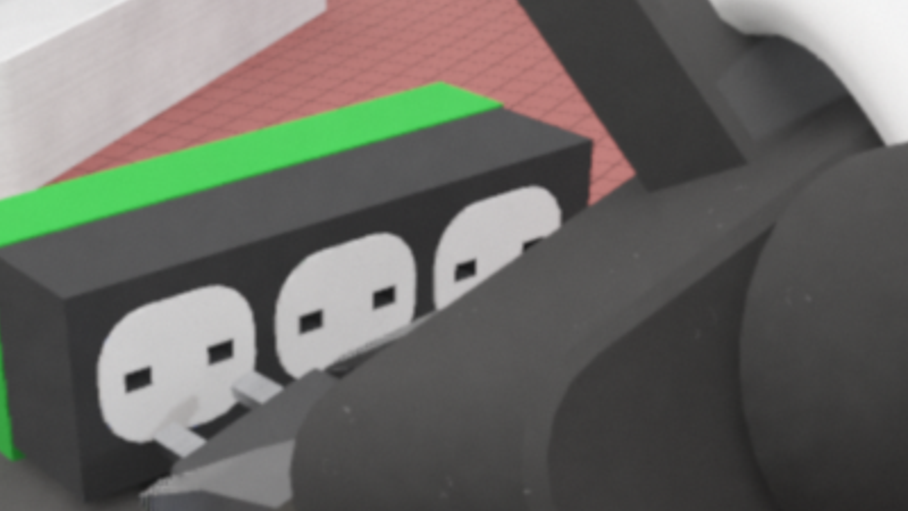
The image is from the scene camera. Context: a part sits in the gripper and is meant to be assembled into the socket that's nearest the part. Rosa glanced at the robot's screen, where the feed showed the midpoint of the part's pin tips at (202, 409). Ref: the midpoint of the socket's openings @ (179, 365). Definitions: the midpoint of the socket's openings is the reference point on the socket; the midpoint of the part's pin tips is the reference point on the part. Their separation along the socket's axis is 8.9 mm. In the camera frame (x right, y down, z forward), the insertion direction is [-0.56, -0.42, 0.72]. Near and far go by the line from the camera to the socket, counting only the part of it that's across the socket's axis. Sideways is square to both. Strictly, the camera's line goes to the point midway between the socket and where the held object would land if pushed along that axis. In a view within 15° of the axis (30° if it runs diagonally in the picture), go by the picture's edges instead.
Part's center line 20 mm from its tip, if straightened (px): (253, 443)
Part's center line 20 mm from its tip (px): (256, 441)
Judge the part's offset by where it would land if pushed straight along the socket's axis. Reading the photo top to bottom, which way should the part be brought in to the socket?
Toward the top
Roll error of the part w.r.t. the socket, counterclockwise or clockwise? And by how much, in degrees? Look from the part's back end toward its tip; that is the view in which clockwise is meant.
Counterclockwise, 15°
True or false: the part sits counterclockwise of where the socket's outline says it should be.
True.
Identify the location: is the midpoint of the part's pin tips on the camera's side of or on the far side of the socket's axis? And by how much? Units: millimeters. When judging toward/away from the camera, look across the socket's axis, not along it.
Far side, 5.0 mm
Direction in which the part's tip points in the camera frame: [-0.58, -0.39, 0.71]
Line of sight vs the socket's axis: 40°
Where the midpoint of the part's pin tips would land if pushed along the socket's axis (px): (181, 394)
